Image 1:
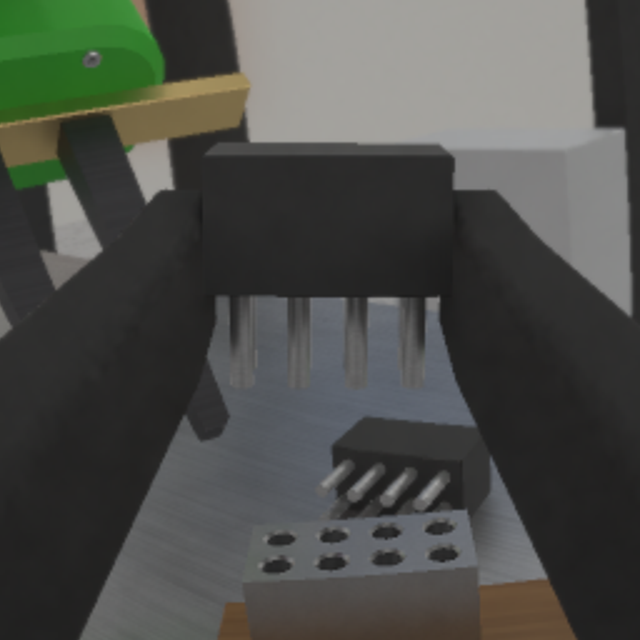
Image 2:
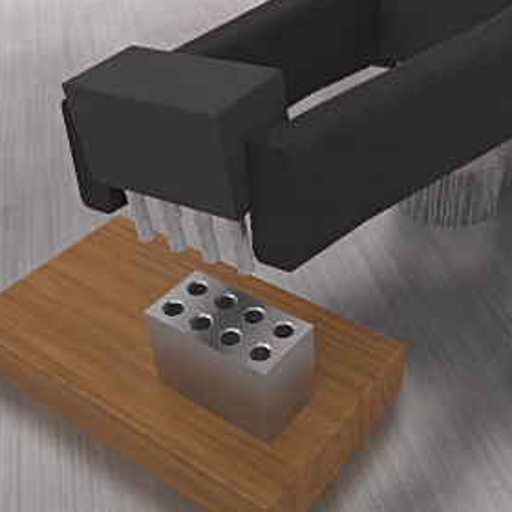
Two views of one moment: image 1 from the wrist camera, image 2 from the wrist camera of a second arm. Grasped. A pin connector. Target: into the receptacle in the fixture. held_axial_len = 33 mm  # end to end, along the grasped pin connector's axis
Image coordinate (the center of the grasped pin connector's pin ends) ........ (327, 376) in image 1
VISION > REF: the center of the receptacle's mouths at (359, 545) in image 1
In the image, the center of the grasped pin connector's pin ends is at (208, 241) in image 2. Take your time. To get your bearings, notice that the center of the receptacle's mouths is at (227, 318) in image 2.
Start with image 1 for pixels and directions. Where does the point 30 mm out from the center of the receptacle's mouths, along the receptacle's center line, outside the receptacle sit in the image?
(341, 358)

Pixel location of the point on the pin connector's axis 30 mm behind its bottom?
(328, 170)

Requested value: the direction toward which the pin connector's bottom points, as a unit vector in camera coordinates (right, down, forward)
[0.00, 1.00, 0.10]

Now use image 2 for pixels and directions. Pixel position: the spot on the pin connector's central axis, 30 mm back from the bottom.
(173, 93)

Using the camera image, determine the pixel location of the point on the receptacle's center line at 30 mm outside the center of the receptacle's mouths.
(214, 203)

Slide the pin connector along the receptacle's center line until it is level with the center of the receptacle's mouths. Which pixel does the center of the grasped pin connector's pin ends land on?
(220, 337)

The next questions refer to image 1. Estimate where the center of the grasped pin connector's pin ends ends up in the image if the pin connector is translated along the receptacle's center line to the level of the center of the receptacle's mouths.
(343, 529)

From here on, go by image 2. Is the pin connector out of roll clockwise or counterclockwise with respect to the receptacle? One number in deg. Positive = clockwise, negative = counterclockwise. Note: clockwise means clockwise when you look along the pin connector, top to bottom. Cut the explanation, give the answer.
-2.1

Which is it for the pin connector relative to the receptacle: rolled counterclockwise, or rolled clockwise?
Counterclockwise

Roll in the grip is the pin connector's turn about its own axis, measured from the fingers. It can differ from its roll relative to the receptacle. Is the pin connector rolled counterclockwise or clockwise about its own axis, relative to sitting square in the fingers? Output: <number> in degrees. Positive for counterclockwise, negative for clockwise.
0.0

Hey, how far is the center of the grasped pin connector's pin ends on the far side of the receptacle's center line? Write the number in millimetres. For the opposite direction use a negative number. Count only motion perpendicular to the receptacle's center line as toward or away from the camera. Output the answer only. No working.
-6

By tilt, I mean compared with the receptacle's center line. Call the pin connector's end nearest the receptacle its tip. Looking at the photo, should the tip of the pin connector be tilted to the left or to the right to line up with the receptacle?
To the left.

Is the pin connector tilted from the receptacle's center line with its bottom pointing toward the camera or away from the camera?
Toward

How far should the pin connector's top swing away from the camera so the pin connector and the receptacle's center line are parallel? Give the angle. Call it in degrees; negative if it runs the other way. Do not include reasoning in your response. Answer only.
-2.6

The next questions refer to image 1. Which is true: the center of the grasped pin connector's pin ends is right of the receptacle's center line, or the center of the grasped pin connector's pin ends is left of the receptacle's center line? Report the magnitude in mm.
Left, 2 mm

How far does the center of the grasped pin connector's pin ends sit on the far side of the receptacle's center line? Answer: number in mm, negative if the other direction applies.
5

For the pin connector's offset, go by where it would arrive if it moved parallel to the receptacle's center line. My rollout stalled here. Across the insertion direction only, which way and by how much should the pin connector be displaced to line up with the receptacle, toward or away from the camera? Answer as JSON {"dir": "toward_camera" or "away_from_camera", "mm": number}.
{"dir": "toward_camera", "mm": 5}
